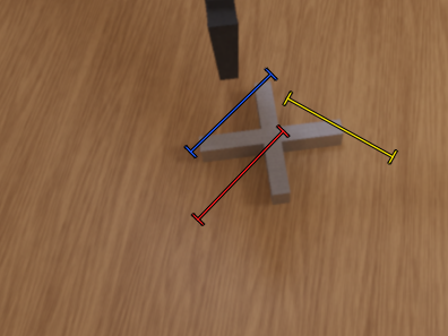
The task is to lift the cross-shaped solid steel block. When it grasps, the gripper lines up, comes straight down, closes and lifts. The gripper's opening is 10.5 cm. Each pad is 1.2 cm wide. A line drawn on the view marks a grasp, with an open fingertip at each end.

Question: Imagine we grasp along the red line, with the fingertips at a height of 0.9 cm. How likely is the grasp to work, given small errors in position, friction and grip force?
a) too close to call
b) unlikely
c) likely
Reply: b
